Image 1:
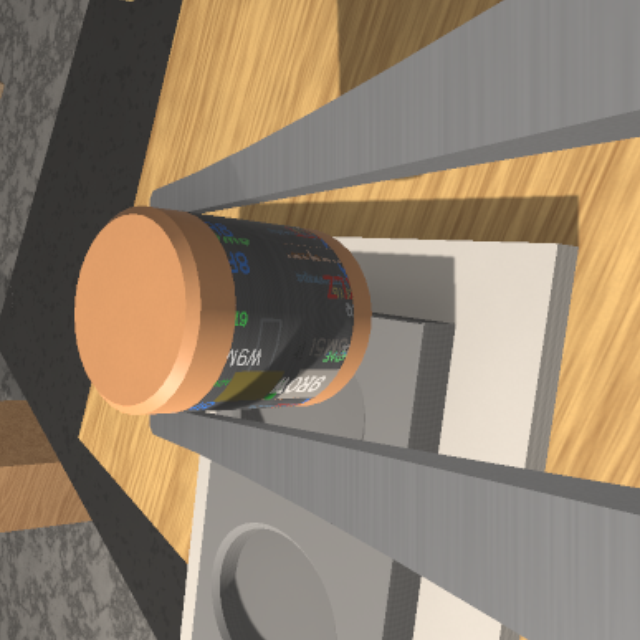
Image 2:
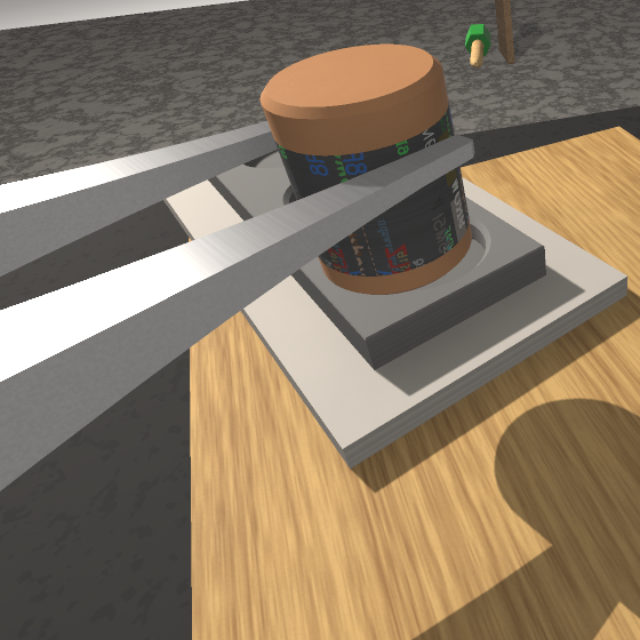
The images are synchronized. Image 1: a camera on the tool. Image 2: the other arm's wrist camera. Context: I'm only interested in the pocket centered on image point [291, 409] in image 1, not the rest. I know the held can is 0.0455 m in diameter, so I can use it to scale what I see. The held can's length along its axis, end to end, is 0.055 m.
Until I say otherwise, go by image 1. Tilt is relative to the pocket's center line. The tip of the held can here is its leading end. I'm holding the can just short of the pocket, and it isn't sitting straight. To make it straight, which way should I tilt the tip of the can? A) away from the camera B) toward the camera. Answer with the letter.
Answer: B

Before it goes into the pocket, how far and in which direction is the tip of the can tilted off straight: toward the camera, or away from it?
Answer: 2° away from the camera

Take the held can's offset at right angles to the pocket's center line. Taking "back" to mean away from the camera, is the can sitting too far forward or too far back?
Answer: too far forward

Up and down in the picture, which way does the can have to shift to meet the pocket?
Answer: Down

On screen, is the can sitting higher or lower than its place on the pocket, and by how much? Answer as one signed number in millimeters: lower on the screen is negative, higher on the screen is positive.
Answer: +25.9 mm

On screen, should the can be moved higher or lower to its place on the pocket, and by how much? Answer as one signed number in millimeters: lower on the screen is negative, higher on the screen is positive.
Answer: -25.9 mm
